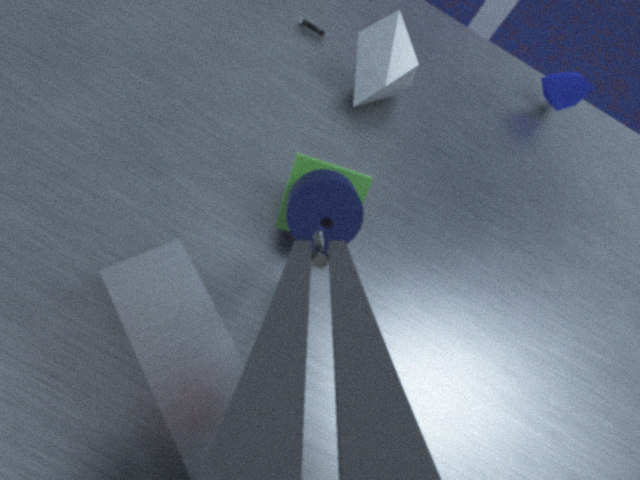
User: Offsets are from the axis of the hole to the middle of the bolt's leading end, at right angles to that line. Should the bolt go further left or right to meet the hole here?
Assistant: right
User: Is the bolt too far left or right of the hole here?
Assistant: left
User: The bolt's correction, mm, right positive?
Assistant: 3.9 mm
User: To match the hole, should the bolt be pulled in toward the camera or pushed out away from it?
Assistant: Pulled in
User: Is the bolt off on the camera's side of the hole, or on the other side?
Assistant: the other side
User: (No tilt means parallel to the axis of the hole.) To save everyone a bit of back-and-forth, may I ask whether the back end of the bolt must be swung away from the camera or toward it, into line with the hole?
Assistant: Toward
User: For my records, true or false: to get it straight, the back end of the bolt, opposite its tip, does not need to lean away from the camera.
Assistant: True
